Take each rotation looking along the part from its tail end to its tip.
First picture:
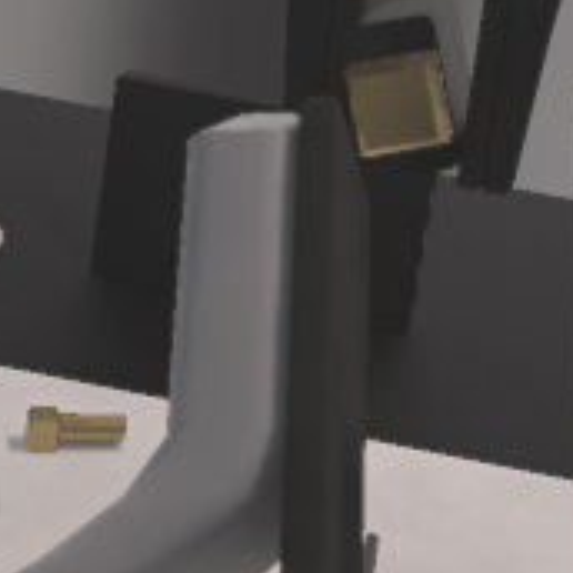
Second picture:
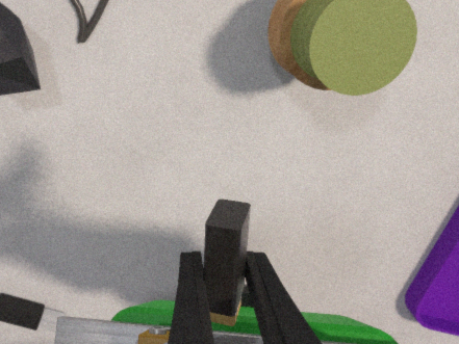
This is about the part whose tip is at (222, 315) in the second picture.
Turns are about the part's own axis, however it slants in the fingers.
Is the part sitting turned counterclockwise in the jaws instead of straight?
No
